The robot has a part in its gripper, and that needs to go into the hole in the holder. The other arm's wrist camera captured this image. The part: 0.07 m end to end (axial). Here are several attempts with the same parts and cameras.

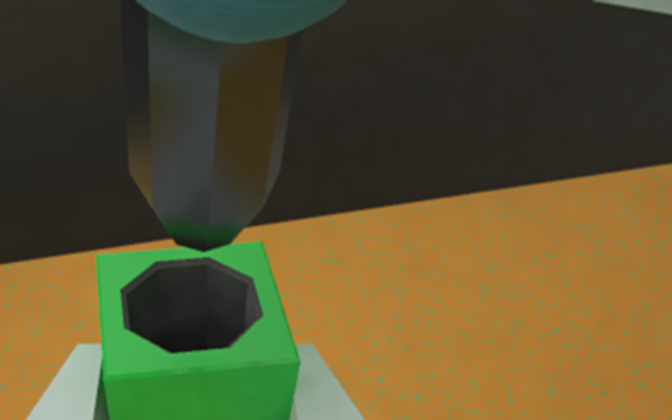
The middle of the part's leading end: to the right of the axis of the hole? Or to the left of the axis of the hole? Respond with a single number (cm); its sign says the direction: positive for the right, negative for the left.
0.12

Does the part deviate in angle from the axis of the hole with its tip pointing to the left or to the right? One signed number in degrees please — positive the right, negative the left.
-2
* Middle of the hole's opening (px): [190, 302]
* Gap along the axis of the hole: 1.22 cm

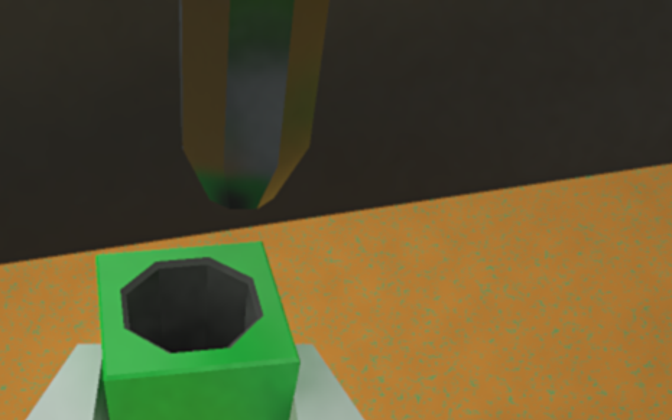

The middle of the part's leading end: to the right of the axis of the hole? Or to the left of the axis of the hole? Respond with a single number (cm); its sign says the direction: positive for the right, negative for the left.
0.53

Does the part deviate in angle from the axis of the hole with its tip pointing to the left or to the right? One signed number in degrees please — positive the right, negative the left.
0
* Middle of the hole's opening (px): [190, 302]
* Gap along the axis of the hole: 1.01 cm

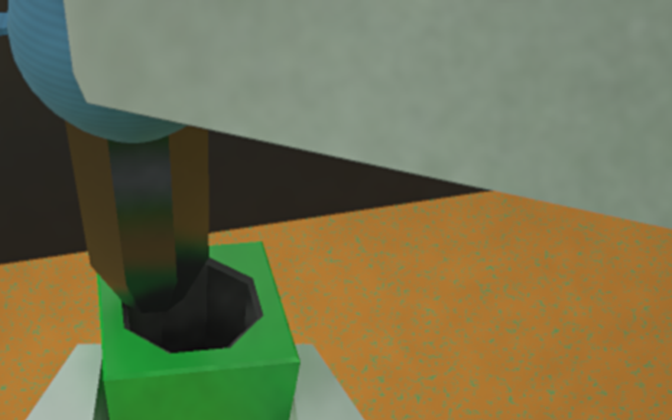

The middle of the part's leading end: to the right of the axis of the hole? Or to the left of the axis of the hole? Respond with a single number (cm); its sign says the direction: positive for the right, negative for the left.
-0.44

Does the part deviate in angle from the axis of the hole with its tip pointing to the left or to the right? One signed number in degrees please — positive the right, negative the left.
1
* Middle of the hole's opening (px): [190, 302]
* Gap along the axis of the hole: 0.03 cm

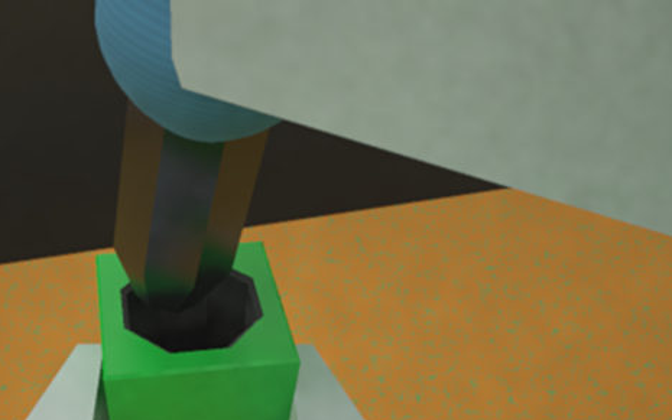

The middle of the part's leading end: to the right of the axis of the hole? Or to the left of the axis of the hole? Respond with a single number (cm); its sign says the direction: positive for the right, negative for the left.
-0.27

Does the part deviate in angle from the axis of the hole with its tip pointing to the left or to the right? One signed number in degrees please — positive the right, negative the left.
-10
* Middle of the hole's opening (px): [190, 302]
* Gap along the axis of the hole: 0.08 cm

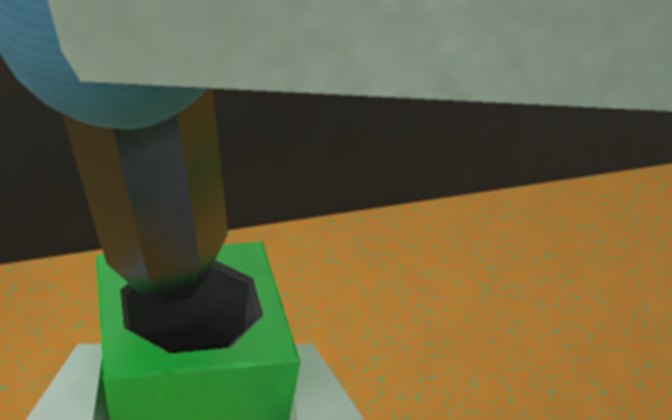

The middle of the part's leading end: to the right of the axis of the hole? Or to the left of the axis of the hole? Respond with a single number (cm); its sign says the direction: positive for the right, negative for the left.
-0.21

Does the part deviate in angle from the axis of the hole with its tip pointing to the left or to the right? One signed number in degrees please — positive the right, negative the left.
7
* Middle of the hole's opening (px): [190, 302]
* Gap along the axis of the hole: 0.34 cm

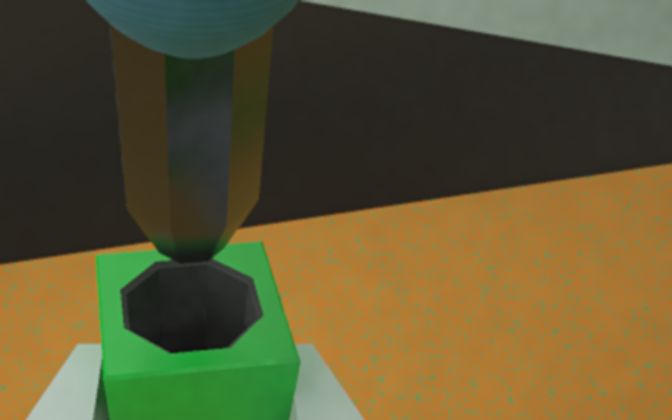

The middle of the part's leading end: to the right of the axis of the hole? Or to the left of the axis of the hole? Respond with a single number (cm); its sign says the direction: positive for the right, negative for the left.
0.00

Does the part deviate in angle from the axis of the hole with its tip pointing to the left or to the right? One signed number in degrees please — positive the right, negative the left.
0
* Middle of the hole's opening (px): [190, 302]
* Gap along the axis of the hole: 0.85 cm

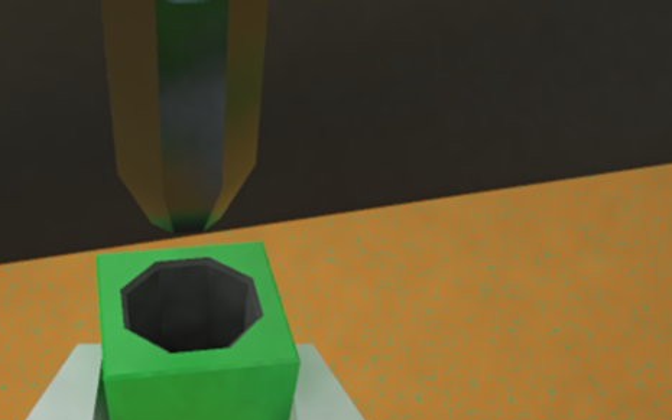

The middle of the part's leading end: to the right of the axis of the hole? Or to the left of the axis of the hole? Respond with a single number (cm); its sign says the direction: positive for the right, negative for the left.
-0.06

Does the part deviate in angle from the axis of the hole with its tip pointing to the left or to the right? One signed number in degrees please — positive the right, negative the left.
0
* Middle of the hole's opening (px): [190, 302]
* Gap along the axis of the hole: 1.23 cm

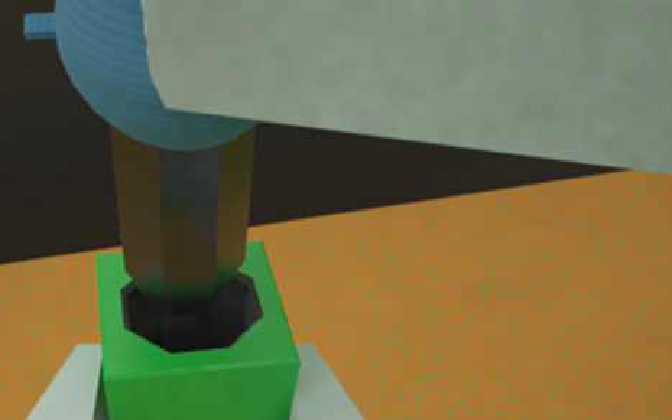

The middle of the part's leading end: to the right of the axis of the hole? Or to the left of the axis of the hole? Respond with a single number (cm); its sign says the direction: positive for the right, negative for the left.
-0.09

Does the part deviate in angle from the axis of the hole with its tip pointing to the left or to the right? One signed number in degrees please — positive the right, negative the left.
0
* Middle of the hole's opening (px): [190, 302]
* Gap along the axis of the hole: 0.11 cm
